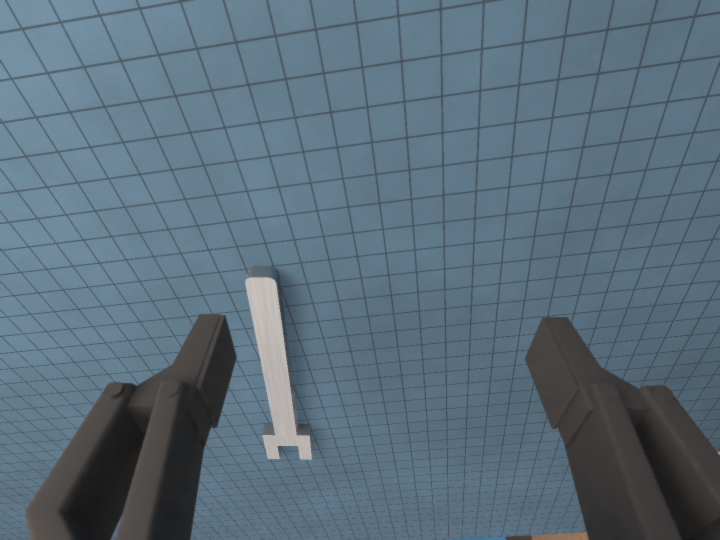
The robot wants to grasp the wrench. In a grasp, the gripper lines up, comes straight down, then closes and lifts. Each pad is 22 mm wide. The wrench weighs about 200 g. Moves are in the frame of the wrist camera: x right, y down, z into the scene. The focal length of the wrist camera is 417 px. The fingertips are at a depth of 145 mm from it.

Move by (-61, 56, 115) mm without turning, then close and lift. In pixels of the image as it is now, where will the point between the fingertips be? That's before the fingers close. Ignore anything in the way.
(274, 397)

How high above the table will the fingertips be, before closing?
6 mm

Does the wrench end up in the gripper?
Yes.

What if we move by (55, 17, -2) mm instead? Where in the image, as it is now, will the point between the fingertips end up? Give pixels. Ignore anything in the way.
(544, 388)

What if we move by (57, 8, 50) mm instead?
(498, 337)

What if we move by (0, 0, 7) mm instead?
(381, 333)

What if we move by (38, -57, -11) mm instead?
(501, 167)

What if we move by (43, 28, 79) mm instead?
(454, 366)

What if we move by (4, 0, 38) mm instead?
(387, 323)

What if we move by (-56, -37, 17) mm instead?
(236, 235)

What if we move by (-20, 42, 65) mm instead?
(336, 400)
